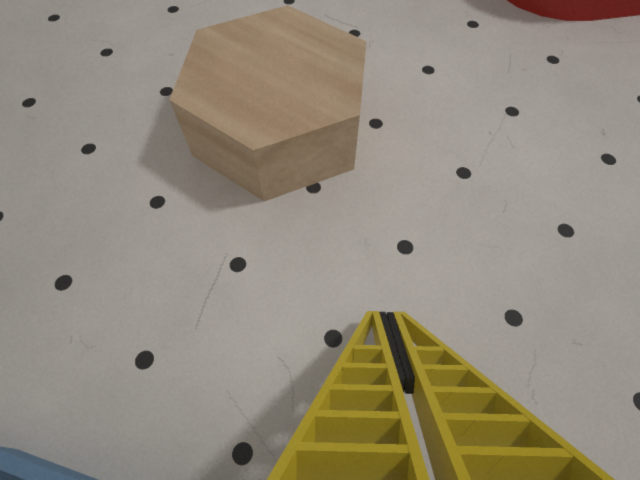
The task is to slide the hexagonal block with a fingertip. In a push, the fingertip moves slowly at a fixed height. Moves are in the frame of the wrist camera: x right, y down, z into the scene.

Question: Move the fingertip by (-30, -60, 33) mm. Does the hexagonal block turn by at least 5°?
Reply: No

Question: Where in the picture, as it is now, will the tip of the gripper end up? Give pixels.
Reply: (294, 147)

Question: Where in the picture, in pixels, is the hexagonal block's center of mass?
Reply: (276, 100)

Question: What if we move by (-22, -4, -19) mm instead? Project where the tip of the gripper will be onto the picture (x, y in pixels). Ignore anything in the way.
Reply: (314, 317)

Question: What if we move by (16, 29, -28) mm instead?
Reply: (468, 460)

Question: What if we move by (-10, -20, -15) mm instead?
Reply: (355, 253)
